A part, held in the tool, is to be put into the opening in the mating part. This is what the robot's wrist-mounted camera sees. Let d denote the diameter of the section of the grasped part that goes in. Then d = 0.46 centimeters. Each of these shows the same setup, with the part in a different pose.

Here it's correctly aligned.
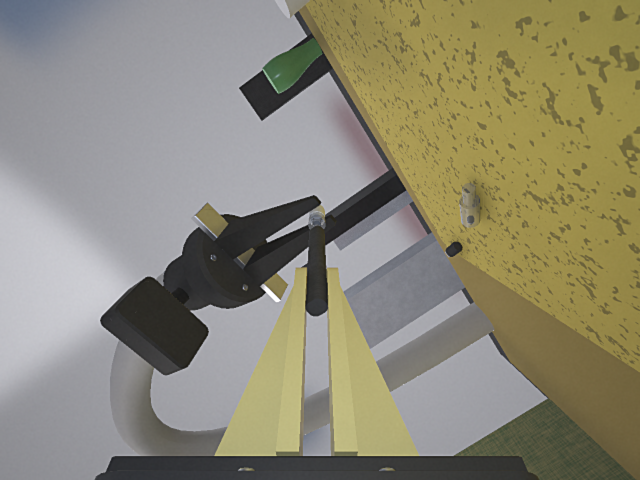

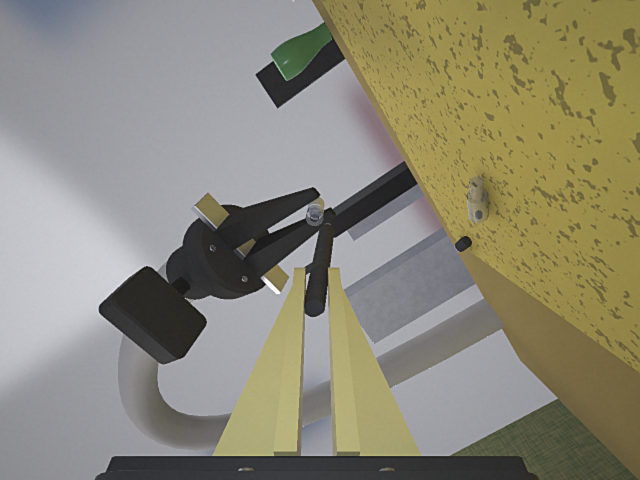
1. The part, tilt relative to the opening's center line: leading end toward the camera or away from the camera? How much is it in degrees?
0°
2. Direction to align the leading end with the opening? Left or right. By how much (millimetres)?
left, 8.4 mm
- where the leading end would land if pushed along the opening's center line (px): [327, 225]
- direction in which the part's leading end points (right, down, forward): [0.10, -0.47, 0.88]

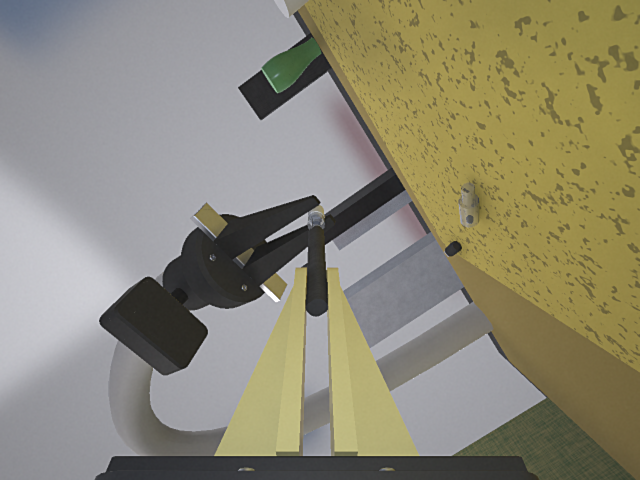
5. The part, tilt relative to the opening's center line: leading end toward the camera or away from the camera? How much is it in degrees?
0°
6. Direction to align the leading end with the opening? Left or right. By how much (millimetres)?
0.0 mm
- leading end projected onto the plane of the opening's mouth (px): [316, 224]
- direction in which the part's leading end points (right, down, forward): [-0.01, -0.46, 0.89]

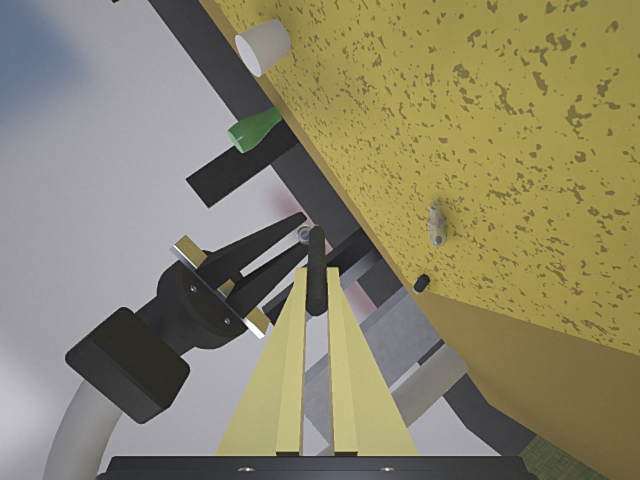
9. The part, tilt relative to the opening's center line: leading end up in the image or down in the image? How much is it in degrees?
up, 14°
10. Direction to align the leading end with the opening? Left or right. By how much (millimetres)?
left, 5.4 mm
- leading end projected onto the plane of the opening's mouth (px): [314, 225]
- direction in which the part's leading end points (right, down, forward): [0.00, -0.45, 0.89]

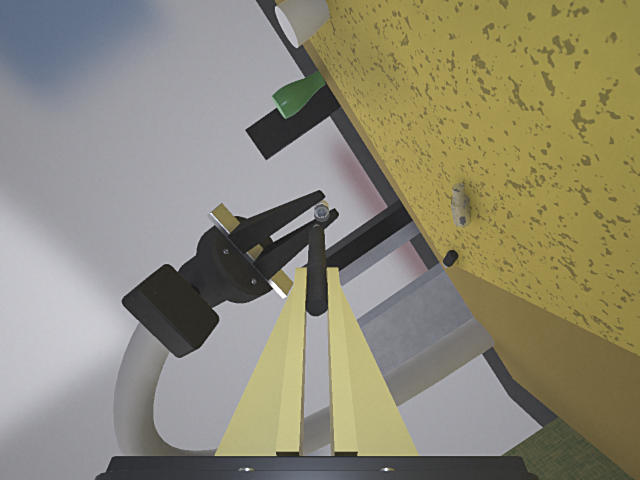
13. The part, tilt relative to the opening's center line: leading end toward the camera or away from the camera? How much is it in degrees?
toward, 7°
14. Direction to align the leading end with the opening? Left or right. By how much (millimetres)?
right, 3.2 mm
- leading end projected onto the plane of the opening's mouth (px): [317, 214]
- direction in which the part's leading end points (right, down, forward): [0.00, -0.45, 0.89]

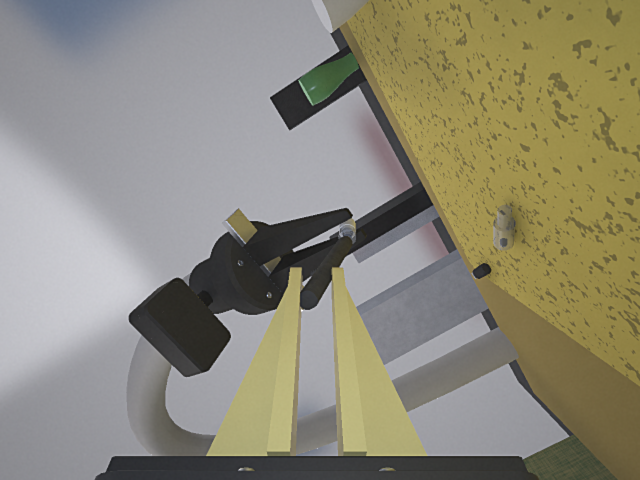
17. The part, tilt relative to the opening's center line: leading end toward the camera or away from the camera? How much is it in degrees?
away, 6°
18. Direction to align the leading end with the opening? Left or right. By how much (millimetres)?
0.0 mm
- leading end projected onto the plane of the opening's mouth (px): [347, 237]
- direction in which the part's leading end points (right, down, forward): [0.29, -0.33, 0.90]

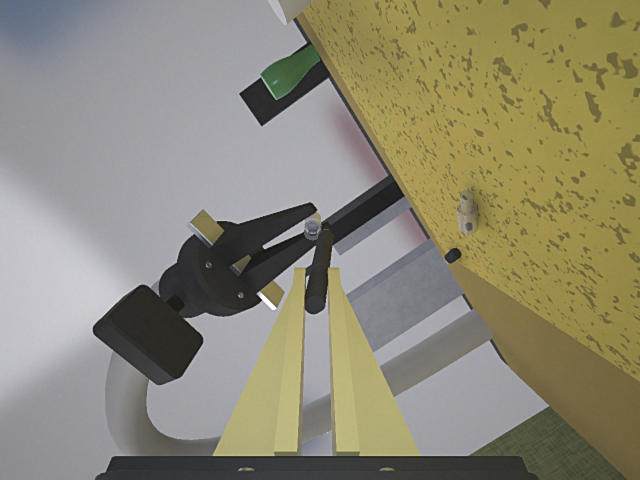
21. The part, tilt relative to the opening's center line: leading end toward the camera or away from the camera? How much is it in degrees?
away, 2°
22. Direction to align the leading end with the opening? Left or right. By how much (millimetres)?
left, 8.5 mm
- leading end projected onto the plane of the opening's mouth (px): [326, 232]
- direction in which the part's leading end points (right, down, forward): [0.09, -0.41, 0.91]
